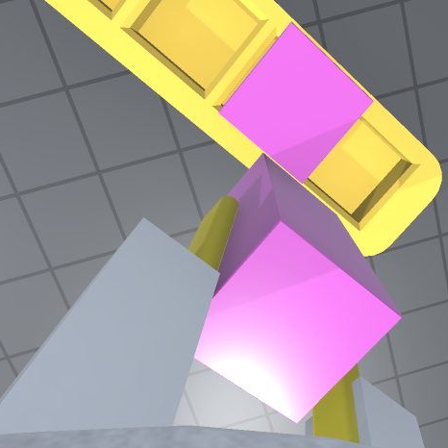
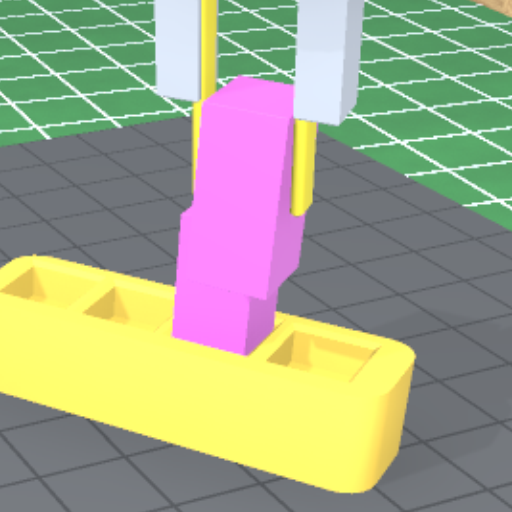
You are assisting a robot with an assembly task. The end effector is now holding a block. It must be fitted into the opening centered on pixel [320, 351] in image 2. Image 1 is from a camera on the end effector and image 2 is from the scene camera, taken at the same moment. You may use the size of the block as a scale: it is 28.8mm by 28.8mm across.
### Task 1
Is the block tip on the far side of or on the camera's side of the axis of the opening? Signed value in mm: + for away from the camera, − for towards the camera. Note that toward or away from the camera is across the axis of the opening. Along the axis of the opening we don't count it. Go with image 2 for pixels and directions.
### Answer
-21.3

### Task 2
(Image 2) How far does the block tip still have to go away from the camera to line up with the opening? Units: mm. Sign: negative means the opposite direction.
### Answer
+21.3

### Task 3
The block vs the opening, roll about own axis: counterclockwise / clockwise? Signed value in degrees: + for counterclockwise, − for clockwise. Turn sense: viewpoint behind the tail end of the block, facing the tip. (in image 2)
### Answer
0

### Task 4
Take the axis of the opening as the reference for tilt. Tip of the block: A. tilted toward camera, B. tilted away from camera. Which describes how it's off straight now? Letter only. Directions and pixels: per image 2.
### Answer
B

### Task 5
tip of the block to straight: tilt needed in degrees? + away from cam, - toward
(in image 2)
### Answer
-2°

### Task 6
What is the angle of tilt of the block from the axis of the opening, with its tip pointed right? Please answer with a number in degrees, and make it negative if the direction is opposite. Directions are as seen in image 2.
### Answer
-1

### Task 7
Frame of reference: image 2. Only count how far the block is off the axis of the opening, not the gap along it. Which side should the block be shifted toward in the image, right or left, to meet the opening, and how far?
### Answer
Right, 29.7 mm
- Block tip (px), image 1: (269, 220)
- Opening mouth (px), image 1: (358, 169)
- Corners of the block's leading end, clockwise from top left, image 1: (263, 152), (336, 214), (274, 282), (199, 227)
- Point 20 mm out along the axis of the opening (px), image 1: (372, 179)
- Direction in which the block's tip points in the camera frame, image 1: [-0.12, -0.33, 0.94]
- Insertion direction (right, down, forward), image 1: [-0.12, -0.30, 0.95]
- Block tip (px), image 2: (242, 273)
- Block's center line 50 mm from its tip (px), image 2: (258, 135)
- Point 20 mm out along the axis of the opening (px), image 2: (327, 302)
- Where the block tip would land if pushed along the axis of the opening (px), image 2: (232, 370)
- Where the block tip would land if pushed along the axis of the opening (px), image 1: (263, 193)

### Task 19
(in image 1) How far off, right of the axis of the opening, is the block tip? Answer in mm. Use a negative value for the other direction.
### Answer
-35.6
